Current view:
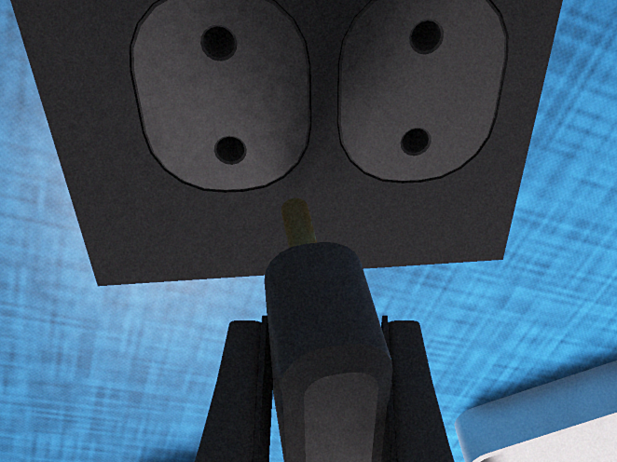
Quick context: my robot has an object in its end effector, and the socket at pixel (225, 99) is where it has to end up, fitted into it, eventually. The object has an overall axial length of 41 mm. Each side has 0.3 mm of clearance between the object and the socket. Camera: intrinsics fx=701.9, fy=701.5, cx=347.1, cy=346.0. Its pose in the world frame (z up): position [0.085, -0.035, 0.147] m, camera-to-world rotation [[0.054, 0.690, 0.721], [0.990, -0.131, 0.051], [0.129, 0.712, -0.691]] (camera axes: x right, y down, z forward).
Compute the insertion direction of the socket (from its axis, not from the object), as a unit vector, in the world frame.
[0.00, 0.00, -1.00]
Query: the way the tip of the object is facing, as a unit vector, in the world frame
[-0.04, -0.06, -1.00]
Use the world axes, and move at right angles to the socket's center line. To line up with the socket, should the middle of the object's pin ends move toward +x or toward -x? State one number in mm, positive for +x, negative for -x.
-19.0
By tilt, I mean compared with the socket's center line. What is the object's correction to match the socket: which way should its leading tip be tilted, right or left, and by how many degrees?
Right, 4 degrees
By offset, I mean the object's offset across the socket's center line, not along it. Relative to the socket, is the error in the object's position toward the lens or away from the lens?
Away from the lens
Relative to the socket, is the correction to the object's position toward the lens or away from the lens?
Toward the lens
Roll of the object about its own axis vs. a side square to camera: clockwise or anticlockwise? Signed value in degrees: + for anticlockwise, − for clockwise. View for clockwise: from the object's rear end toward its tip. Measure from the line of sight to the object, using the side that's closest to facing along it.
-8
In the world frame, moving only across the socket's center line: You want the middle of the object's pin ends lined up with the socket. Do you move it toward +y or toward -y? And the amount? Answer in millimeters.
-y, 8.5 mm
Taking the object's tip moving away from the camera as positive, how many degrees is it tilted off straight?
-2°
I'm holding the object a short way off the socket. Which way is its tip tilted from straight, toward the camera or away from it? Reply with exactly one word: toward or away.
toward
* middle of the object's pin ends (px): (295, 253)
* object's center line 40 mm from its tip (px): (338, 447)
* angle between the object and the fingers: 12°
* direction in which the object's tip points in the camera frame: [-0.19, -0.73, 0.66]
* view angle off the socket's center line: 26°
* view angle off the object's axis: 41°
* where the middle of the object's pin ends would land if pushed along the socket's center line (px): (287, 189)
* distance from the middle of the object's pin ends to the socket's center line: 20.8 mm
